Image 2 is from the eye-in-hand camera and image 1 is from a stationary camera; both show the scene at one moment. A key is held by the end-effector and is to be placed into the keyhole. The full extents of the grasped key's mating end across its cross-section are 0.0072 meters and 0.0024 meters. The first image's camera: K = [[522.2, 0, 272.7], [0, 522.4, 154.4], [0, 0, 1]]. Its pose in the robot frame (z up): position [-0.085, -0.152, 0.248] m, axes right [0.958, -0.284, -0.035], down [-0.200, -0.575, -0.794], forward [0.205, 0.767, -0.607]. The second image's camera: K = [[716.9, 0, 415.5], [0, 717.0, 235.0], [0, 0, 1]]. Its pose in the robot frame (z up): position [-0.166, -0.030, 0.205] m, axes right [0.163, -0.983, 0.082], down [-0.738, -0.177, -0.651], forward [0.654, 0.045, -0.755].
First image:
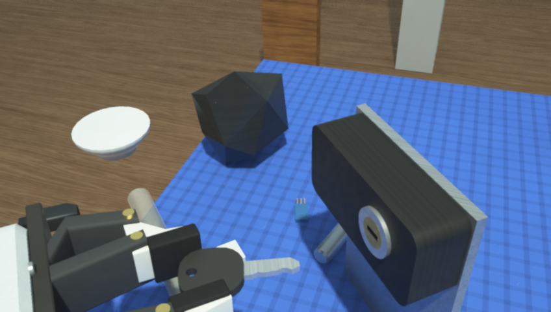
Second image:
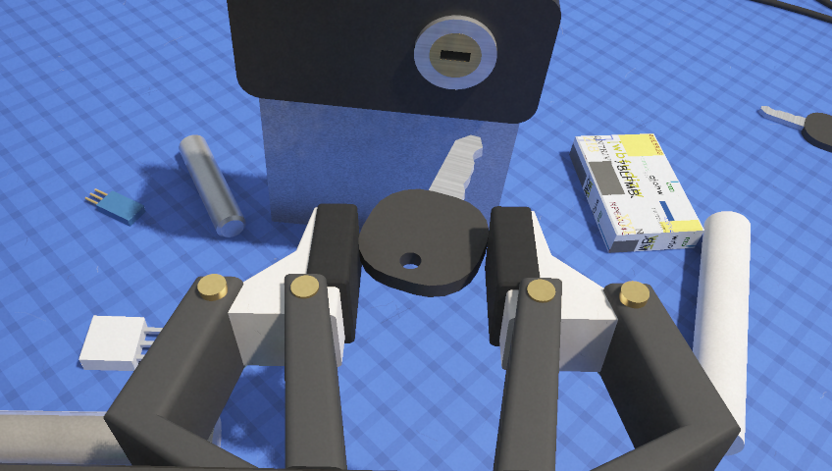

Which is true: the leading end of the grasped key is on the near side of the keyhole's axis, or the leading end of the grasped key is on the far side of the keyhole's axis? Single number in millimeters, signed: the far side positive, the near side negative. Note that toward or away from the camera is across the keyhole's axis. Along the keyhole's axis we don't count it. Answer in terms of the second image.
-1.4
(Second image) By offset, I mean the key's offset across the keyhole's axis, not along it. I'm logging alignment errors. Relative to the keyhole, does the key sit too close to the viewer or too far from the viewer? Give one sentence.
It sits too close to the viewer.
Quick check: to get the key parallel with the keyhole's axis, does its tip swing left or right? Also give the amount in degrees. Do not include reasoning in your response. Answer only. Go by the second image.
18° left
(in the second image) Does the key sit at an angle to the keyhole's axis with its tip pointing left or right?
Right
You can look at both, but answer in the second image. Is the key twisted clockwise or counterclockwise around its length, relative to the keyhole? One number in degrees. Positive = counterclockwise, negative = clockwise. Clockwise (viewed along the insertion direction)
5
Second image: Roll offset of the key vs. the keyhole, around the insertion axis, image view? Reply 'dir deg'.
ccw 5
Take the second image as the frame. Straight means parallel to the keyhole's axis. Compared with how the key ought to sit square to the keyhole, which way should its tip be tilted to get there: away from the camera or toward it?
Toward it
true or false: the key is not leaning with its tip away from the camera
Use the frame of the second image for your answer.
false
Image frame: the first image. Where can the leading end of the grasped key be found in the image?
(299, 266)
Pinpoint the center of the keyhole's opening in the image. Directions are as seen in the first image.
(372, 232)
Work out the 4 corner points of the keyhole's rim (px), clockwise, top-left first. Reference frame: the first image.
(367, 224), (377, 236), (377, 241), (366, 229)
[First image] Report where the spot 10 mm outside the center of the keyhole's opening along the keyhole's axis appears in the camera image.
(349, 240)
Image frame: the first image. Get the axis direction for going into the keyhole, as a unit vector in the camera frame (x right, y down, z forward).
[0.92, -0.26, 0.29]
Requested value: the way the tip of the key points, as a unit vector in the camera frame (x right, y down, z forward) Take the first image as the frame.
[1.00, -0.08, 0.04]
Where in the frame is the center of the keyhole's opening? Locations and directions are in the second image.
(455, 55)
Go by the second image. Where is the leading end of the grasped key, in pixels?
(475, 140)
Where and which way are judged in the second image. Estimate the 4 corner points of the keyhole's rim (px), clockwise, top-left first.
(441, 49), (470, 53), (469, 61), (439, 58)
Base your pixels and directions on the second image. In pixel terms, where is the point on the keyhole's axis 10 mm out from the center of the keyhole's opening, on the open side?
(454, 80)
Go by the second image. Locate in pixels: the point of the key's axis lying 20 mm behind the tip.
(444, 199)
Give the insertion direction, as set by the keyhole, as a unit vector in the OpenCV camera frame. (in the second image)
[0.06, -0.75, 0.66]
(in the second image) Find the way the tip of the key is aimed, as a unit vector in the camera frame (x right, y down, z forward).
[0.36, -0.69, 0.63]
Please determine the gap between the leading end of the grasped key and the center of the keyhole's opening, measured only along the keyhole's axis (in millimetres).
33.5
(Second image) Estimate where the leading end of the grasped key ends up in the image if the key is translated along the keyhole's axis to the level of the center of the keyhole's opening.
(475, 51)
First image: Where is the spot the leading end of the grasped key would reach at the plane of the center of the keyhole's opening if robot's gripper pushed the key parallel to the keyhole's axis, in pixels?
(379, 237)
